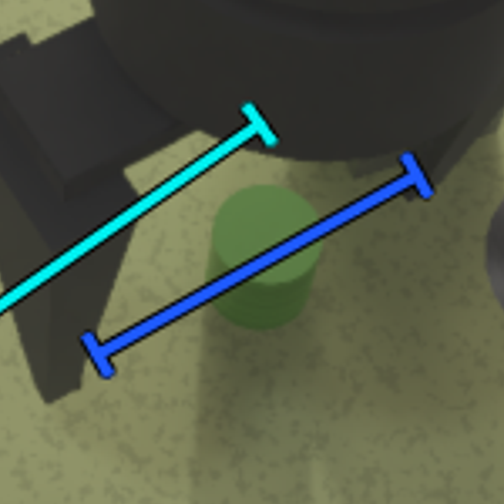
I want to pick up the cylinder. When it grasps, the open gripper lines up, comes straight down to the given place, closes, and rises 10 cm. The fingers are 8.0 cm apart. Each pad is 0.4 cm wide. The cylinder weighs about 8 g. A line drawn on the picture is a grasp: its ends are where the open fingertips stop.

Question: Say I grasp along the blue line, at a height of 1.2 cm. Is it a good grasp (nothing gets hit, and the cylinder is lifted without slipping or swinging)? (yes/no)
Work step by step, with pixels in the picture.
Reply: Open fingertips: (97, 354) and (416, 175)
Way in: clear.
The fingers overlap it by 1.0 cm from their tips.
Width at the pads: 2.1 cm
Once gripped, the pads press on it head-on.
Weight: about 8 g
Center of mass: (262, 258), 0.1 cm horizontally from the middle of where it's gripped
The pads can hold that.
Answer: yes
